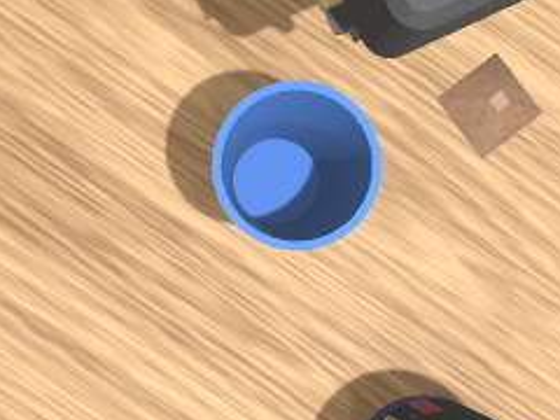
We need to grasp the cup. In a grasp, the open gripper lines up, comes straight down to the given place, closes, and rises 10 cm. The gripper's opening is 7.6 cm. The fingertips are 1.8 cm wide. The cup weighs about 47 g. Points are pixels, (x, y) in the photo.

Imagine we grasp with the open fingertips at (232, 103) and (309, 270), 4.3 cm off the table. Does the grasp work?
Yes
